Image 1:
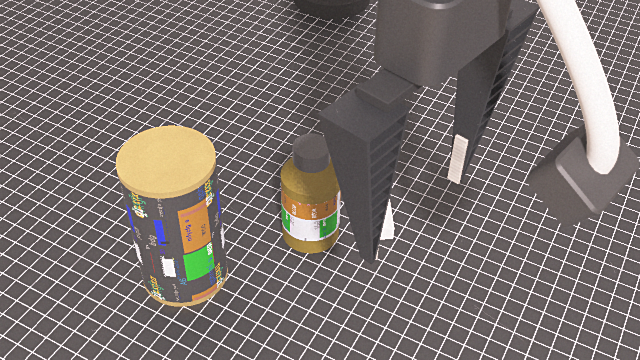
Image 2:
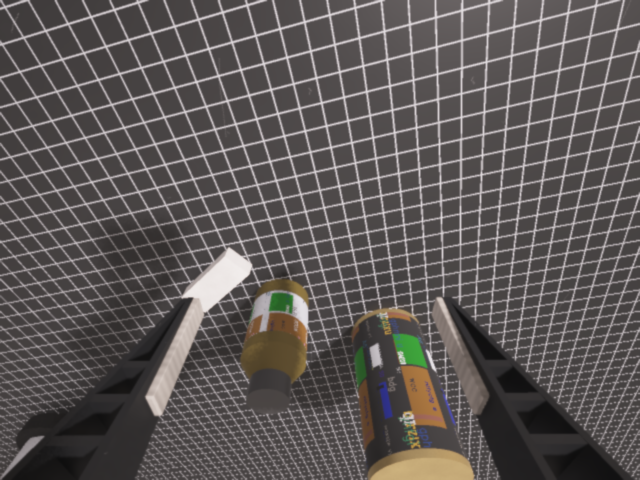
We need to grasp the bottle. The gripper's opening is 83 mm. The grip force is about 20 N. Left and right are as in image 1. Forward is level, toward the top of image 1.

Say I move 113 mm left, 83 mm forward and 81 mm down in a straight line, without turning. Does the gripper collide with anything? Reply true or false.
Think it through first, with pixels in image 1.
Path of the gripper's tip: [414, 216] to [246, 207]
Height above the table: 126 mm to 45 mm
After 106 mm, a finger hits the bottle at [331, 175].
Answer: true
